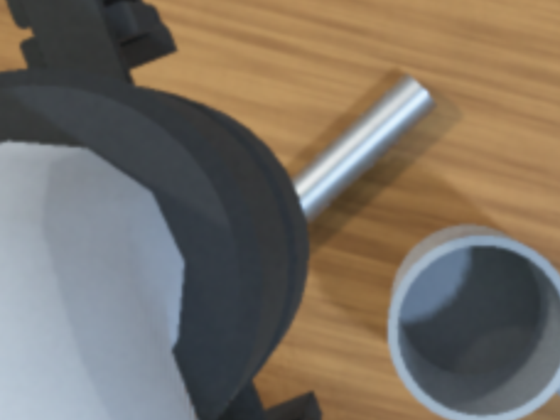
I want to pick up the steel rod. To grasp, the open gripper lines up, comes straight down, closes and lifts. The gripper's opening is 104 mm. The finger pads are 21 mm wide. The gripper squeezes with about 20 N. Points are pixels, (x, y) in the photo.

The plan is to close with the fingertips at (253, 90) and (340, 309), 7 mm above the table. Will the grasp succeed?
Yes.
